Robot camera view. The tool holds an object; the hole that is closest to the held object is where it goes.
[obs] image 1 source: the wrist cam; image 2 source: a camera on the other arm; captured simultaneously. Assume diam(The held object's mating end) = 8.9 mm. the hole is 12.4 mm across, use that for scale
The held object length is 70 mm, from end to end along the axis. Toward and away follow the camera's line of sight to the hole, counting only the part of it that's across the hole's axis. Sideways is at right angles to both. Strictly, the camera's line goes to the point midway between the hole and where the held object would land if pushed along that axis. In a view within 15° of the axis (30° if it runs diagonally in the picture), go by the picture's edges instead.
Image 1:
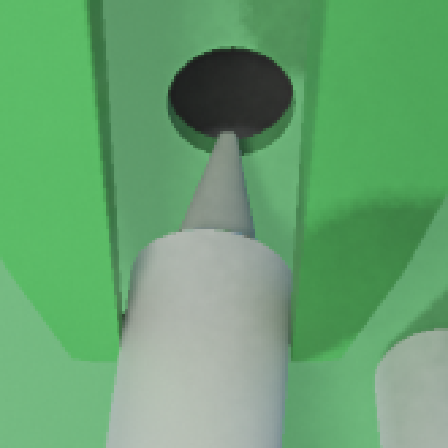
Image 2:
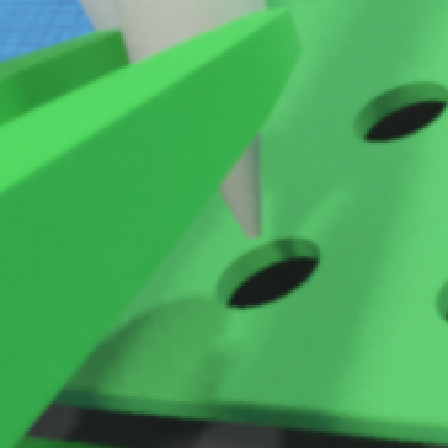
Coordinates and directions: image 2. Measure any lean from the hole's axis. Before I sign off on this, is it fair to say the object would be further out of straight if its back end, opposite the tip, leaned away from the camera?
Yes
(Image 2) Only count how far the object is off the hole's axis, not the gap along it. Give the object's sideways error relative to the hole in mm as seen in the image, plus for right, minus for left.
+1 mm
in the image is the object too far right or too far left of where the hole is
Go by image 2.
too far right
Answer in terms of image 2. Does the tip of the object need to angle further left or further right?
Further right
